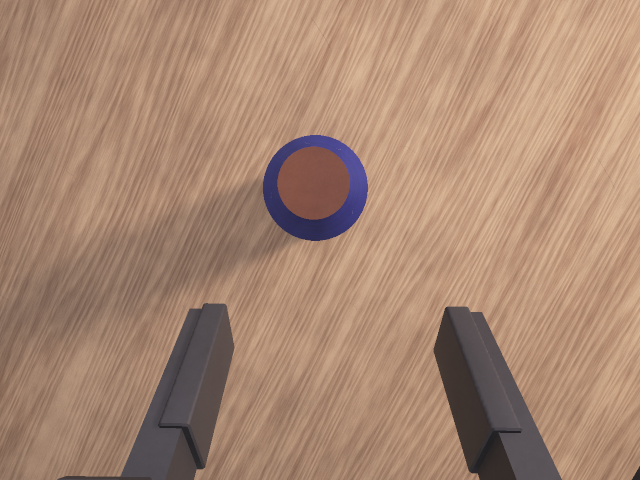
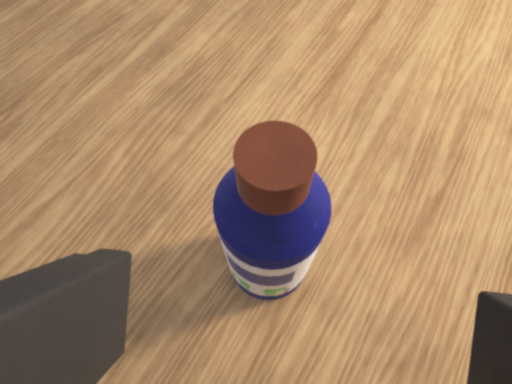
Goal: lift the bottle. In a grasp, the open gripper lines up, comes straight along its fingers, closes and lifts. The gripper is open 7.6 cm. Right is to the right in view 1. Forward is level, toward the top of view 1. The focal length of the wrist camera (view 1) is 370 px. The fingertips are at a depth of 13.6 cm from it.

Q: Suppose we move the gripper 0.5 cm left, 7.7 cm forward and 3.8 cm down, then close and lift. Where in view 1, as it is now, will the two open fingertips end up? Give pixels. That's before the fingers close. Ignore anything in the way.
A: (237, 133) and (405, 135)

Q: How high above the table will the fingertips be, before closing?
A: 10.1 cm

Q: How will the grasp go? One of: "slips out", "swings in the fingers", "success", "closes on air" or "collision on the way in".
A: success

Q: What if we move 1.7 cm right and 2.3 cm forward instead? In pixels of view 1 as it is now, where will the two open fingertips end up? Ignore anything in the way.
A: (275, 265) and (486, 267)

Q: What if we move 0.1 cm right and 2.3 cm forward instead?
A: (232, 264) and (442, 266)

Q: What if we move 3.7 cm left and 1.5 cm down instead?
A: (148, 315) and (335, 317)

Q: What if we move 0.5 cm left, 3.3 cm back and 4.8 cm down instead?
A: (246, 360) and (397, 362)
